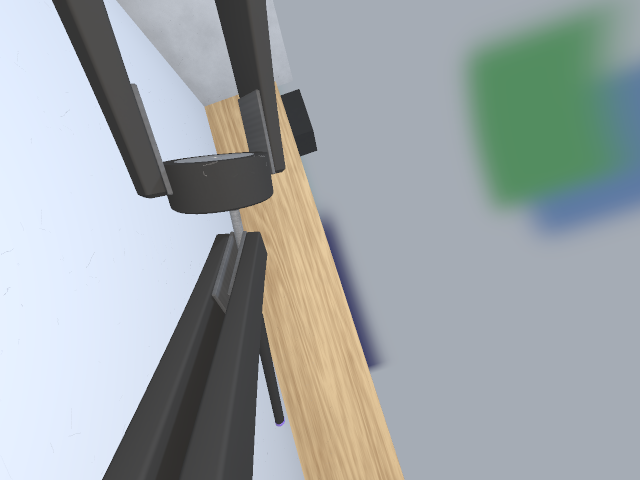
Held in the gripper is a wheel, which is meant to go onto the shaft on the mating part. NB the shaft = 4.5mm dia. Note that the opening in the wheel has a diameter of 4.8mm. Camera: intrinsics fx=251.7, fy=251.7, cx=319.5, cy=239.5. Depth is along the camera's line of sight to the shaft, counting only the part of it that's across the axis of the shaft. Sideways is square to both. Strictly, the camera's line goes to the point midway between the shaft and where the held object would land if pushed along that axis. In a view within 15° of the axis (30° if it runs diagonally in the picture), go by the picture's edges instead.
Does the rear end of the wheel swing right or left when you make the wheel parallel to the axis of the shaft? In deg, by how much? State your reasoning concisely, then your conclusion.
Leading end at (225, 199)
10 mm back along its center line: (220, 176)
If it were straight, that would be at (220, 176)
The difference has a component of 0.0 px left
At about 2.48 px/mm, that's 0.0 / 2.48 = 0.0 mm
Its rear end leans asin(0.0 / 10) = 0° that way
Answer: 0°

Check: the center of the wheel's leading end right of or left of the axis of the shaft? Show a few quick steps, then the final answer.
Leading end at (225, 199), shaft at (234, 209)
Gap along the axis ≈ 5.4 mm
Pushed straight on, it lands at (228, 211)
Its miss has a component of 6.3 px left
Scale that way ≈ 2.31 px/mm
Offset = 6.3 / 2.31 = 2.7 mm
Answer: left

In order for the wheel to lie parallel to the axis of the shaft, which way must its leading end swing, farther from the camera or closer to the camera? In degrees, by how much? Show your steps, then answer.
If it were straight, the wheel would be seen about 78° from end-on
It's seen about 78° from end-on
Its rear end leans 78 - 78 = 0°
Answer: 0°

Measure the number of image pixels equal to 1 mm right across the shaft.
2.3

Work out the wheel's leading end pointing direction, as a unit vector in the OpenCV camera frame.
[0.07, 0.91, 0.40]

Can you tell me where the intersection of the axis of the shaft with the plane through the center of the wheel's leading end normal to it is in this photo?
(231, 198)

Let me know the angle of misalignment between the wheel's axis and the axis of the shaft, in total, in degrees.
0°
